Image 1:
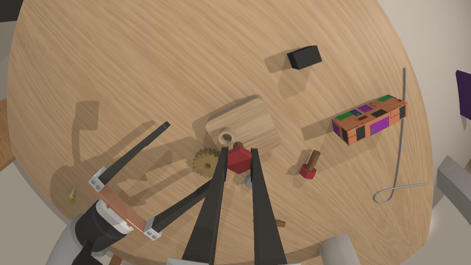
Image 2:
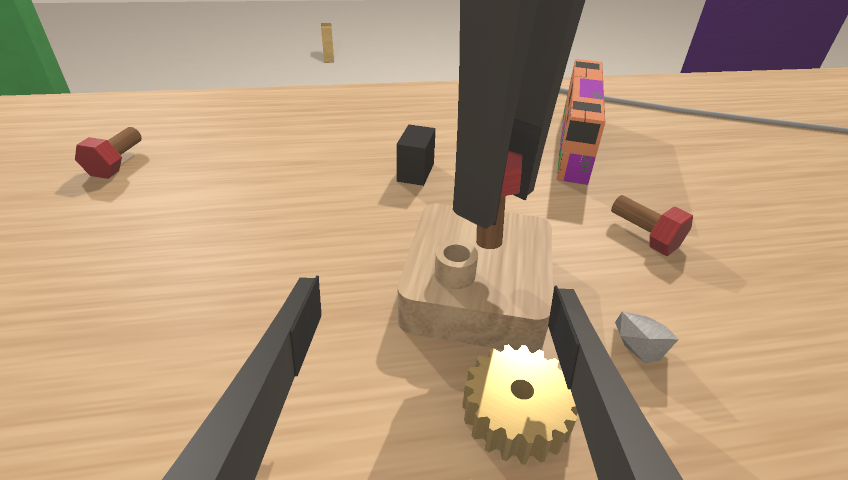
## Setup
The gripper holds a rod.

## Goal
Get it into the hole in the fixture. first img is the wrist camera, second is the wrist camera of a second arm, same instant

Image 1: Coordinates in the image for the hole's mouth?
[226, 138]

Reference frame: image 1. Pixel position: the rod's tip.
[238, 146]

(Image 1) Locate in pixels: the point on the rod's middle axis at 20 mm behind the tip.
[238, 155]

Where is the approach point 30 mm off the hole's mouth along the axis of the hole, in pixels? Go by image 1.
[223, 155]

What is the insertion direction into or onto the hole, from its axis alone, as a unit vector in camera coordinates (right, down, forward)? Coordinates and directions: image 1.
[0.03, -0.41, 0.91]

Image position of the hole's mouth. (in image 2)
[456, 253]

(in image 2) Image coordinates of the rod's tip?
[489, 242]

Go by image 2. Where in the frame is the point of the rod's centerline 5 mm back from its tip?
[489, 230]

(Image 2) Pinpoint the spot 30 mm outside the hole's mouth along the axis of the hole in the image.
[463, 184]

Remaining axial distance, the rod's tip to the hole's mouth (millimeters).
2.1 mm

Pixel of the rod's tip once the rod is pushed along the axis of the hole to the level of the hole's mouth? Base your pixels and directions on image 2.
[488, 246]

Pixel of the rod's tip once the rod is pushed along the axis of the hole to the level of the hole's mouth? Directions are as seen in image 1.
[238, 145]

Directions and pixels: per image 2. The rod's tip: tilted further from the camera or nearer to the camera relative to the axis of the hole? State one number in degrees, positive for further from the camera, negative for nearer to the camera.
-5

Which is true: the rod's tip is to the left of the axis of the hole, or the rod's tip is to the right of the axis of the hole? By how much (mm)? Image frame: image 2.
11.4 mm right

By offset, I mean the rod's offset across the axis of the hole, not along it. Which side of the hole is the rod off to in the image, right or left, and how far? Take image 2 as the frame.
Right, 11.4 mm

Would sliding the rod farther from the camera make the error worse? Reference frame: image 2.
Yes
